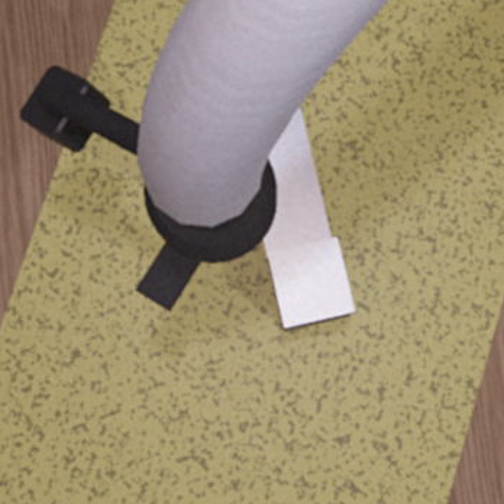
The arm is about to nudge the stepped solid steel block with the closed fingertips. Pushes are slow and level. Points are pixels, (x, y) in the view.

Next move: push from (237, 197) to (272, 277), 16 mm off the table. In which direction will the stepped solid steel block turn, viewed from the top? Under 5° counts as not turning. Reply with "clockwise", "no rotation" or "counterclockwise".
counterclockwise
